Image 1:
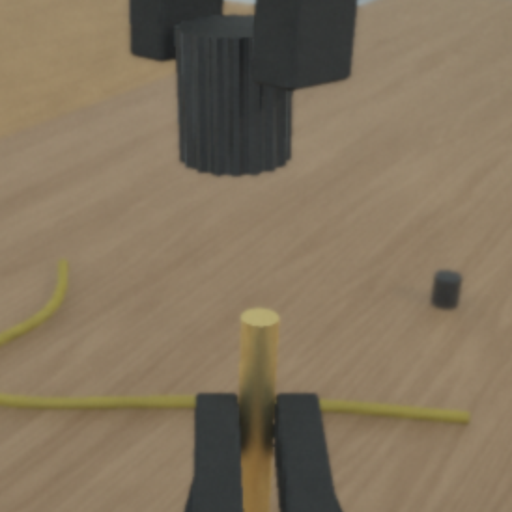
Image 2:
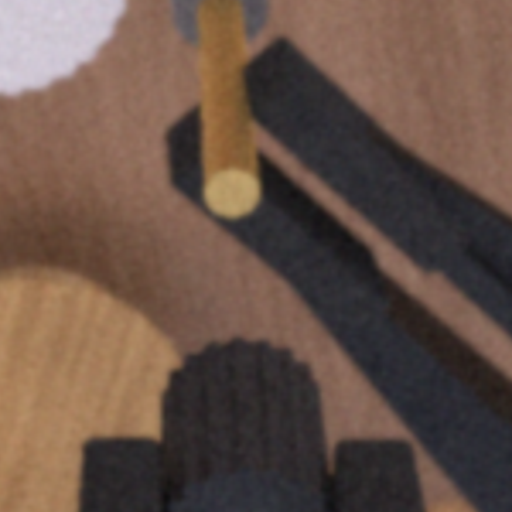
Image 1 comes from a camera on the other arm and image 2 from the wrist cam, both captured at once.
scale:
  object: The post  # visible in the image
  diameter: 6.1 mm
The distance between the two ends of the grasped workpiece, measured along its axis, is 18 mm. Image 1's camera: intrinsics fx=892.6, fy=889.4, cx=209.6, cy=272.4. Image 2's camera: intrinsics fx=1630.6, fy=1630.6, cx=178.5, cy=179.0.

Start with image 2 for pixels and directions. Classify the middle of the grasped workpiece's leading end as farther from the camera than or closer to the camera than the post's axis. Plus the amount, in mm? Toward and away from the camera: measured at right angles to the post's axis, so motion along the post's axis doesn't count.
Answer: 6.9 mm farther
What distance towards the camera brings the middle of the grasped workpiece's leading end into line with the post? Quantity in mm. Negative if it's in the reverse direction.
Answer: 6.9
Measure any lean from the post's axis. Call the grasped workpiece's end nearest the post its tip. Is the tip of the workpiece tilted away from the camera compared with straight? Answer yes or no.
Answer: no
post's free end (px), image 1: (260, 317)
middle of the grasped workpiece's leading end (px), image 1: (235, 157)
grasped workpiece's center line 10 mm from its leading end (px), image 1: (234, 88)
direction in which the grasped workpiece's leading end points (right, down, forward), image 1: [0.02, 0.89, 0.45]
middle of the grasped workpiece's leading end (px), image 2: (240, 399)
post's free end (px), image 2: (232, 193)
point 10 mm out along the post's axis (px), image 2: (235, 241)
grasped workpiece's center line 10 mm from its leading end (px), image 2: (244, 468)
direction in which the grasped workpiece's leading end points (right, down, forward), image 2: [0.00, -0.54, 0.84]
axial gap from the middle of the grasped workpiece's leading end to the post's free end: 28.3 mm
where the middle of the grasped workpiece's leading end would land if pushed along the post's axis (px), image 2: (231, 245)
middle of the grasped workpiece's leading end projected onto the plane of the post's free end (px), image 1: (231, 332)
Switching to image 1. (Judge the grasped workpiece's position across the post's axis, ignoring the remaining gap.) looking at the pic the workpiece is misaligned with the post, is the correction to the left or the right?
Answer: to the right
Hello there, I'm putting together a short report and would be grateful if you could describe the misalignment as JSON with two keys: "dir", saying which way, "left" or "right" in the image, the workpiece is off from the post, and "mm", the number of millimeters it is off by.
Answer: {"dir": "left", "mm": 4.5}
